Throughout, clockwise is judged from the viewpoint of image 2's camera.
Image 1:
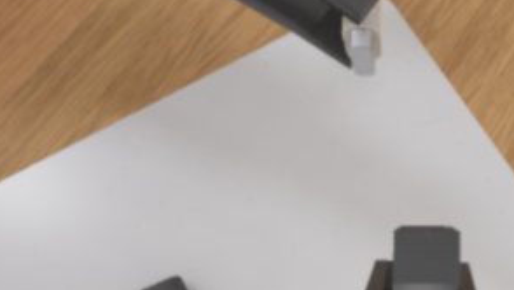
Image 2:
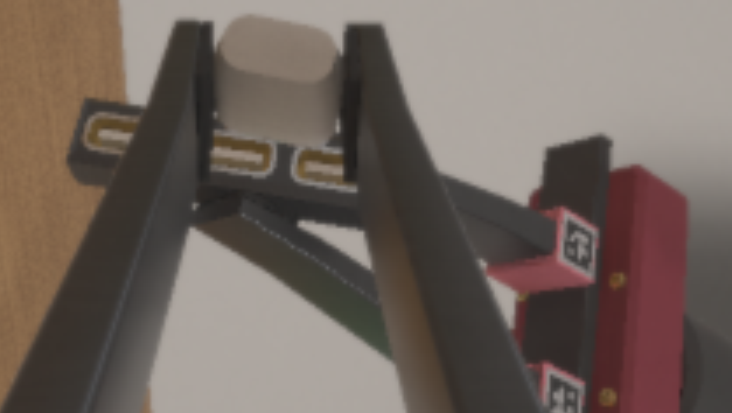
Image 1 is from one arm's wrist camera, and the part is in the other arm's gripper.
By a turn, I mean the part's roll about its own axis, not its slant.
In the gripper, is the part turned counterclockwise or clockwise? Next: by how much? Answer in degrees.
clockwise, 12°
